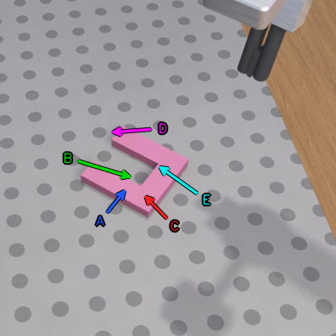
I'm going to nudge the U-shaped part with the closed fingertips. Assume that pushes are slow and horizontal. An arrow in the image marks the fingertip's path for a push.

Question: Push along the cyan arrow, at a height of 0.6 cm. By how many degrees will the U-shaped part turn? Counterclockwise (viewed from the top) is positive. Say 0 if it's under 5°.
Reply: 20
